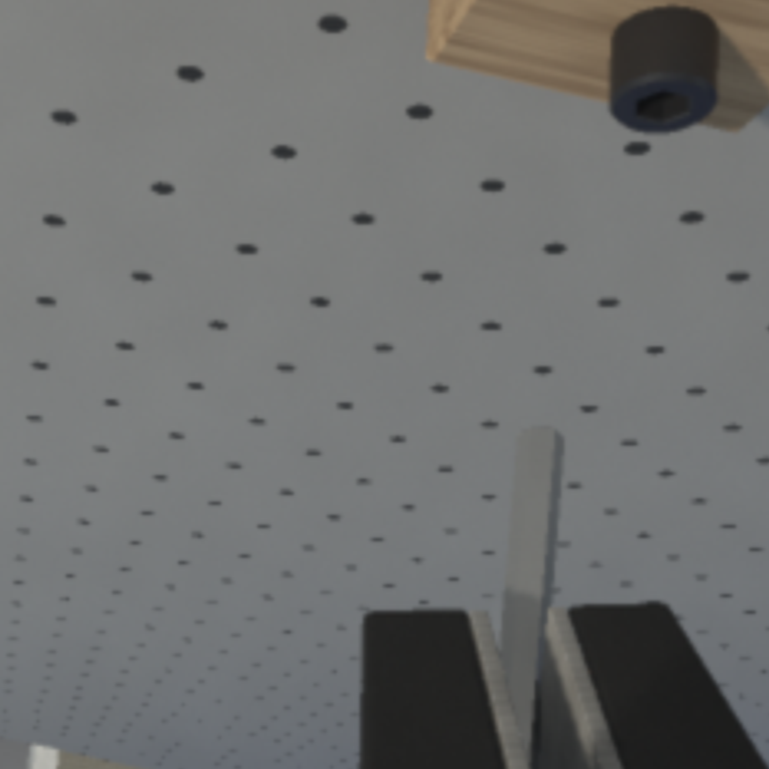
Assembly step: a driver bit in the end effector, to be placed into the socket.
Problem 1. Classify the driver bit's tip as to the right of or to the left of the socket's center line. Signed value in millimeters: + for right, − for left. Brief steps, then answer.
Tip at (541, 434), socket at (662, 107)
Gap along the axis ≈ 20.3 mm
Pushed straight in, it lands at (549, 214)
Its miss has a component of 109.9 px left
Scale that way ≈ 12.45 px/mm
Offset = 109.9 / 12.45 = 8.8 mm
=> -8.8
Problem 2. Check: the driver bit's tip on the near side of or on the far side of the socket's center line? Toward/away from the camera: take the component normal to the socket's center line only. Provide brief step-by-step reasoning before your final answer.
Tip at (541, 434), socket at (662, 107)
Gap along the axis ≈ 20.3 mm
Pushed straight in, it lands at (549, 214)
Its miss has a component of 101.3 px to the far side
Scale that way ≈ 6.32 px/mm
Offset = 101.3 / 6.32 = 16.0 mm
=> far side
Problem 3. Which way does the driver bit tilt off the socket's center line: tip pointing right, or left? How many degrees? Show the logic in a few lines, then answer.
Tip at (541, 434)
20 mm back along its center line: (523, 659)
If it were straight, that would be at (533, 663)
The difference has a component of 9.7 px left
At about 12.19 px/mm, that's 9.7 / 12.19 = 0.8 mm
Its back end leans asin(0.8 / 20) = 2° that way, so its tip points right
=> 2° right
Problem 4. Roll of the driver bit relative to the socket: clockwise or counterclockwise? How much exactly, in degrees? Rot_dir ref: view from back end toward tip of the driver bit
20° counterclockwise
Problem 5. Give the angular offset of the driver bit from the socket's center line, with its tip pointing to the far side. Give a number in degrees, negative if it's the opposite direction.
3
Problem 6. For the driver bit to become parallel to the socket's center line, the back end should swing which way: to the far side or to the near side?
far side
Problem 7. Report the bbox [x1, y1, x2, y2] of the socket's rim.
[637, 92, 688, 122]
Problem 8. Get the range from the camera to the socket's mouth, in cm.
12.8 cm
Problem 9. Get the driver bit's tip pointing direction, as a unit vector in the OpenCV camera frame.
[0.11, -0.97, 0.21]
